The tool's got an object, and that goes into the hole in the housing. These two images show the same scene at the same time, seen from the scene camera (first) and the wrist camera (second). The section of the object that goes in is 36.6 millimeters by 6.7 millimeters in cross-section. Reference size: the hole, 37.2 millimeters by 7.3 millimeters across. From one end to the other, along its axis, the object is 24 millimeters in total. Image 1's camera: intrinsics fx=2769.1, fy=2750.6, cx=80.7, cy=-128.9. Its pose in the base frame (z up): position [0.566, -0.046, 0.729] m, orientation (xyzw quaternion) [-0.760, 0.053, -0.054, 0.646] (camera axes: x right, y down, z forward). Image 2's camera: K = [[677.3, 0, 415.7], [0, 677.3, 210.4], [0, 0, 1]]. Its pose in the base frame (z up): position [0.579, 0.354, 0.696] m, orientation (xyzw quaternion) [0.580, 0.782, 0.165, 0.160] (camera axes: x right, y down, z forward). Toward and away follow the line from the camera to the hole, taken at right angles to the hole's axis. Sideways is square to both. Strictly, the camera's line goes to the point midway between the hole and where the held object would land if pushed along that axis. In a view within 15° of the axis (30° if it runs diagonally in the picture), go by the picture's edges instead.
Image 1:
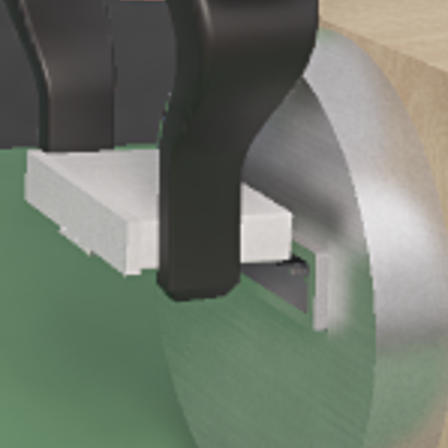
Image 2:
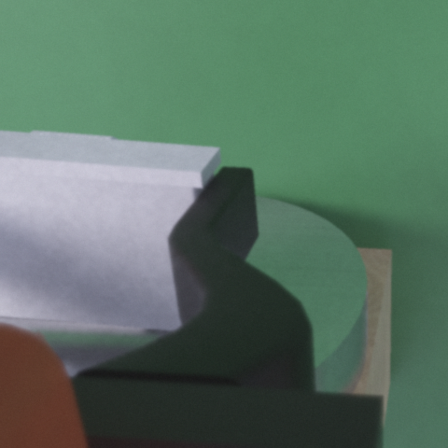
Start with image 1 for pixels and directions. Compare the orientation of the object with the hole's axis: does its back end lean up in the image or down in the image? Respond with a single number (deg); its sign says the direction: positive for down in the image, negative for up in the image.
-3

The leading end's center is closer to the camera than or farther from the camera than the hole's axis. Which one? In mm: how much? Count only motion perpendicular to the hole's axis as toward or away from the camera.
closer, 2.3 mm

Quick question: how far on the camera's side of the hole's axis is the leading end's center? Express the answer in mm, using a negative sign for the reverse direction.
+2.3

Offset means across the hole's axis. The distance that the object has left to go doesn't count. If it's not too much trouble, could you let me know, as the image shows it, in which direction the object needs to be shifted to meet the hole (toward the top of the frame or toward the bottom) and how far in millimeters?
Toward the bottom of the frame, 7.0 mm

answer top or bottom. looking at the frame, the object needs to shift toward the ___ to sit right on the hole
bottom

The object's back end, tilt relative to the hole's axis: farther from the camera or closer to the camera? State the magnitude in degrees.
farther, 1 degree

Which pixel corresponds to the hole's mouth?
[246, 251]

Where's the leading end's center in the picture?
[235, 201]

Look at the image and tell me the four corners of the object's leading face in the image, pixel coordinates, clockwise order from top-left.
[184, 146], [293, 213], [290, 261], [182, 190]

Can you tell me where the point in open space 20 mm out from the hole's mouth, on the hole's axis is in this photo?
[116, 266]

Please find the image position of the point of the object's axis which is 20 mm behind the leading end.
[102, 208]

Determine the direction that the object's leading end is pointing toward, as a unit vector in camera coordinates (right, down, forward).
[0.93, -0.01, 0.37]

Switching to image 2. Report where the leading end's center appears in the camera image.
[89, 308]

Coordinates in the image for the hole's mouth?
[116, 290]

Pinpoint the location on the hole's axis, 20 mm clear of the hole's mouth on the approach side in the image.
[90, 166]

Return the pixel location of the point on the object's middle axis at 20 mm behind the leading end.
[61, 178]

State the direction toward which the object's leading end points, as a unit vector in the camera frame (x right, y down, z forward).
[-0.06, 0.88, 0.48]

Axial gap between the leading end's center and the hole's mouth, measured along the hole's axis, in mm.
1.9 mm

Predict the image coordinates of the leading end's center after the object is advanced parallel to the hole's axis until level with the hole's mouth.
[92, 320]

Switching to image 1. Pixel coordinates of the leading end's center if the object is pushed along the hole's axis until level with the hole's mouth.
[247, 200]
